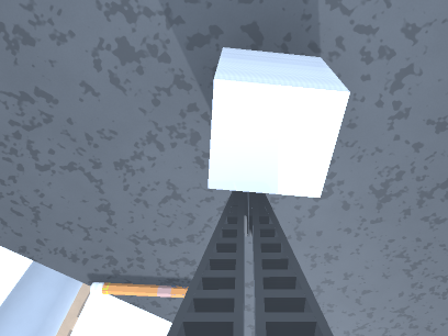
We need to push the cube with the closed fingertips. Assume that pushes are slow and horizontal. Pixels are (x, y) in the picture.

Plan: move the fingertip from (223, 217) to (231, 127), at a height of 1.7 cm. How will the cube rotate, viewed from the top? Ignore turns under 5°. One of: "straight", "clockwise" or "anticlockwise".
clockwise
